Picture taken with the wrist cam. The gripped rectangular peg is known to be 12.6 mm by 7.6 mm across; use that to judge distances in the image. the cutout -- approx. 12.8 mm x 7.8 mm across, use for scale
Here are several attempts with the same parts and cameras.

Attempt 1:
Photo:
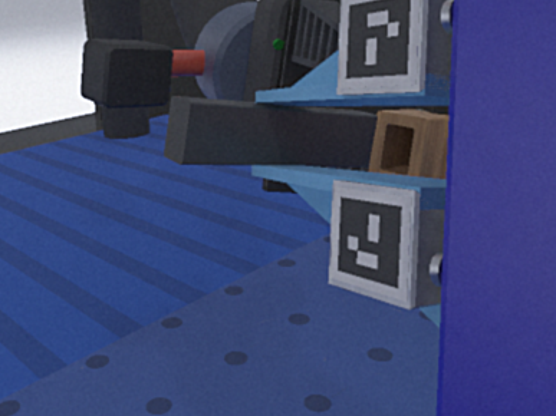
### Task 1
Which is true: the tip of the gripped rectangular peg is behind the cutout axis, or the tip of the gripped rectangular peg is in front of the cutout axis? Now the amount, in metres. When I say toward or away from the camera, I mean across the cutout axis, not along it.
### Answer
0.0012 m in front
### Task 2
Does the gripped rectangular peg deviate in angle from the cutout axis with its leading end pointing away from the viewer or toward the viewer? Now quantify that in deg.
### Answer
15 deg toward
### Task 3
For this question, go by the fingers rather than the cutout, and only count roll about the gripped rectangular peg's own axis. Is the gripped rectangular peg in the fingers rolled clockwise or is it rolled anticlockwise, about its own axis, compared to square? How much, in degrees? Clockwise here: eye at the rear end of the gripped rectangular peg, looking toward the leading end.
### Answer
10 deg clockwise
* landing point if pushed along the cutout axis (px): (399, 134)

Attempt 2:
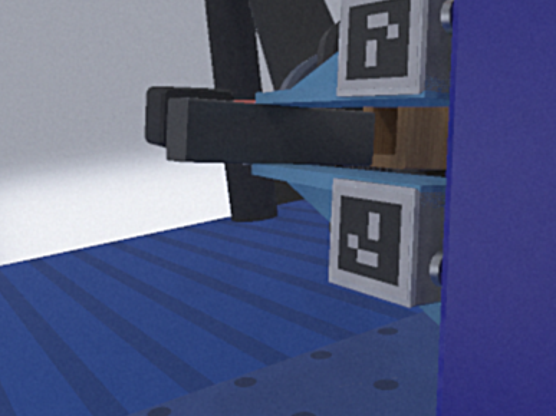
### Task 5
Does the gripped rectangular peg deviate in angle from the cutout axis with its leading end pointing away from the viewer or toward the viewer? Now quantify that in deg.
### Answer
0 deg
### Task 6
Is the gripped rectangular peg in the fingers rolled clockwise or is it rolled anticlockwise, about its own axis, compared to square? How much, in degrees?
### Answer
0 deg
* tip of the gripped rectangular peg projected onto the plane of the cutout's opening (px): (383, 139)

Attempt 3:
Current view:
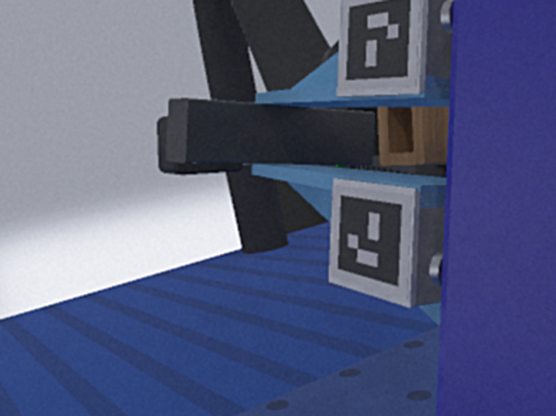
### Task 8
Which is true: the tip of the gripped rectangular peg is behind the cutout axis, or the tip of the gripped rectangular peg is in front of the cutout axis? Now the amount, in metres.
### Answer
0.0026 m in front
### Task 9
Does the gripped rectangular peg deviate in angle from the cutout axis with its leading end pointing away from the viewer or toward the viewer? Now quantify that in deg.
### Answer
0 deg
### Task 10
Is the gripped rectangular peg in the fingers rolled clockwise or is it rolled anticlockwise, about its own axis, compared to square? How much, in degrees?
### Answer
0 deg
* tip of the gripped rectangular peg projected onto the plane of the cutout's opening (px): (408, 139)
